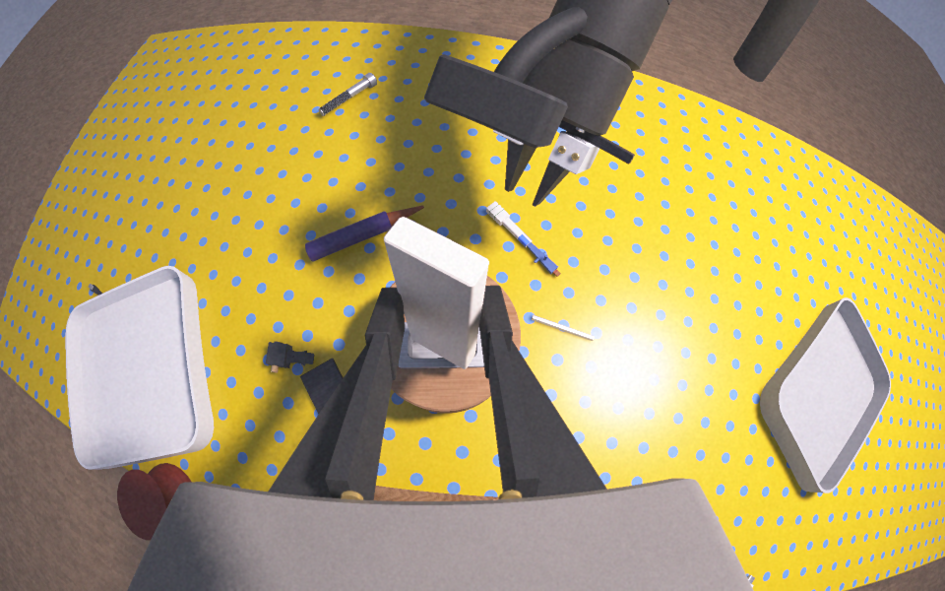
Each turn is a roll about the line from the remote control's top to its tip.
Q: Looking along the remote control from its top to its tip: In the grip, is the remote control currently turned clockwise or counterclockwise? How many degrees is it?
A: clockwise, 31.9 degrees
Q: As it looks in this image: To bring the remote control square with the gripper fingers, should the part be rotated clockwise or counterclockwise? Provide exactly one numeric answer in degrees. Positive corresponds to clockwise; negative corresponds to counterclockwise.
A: -31.9
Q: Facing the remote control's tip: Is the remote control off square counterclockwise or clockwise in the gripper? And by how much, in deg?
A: counterclockwise, 31.9 degrees
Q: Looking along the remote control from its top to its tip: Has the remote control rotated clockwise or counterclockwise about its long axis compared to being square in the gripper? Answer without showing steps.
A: clockwise
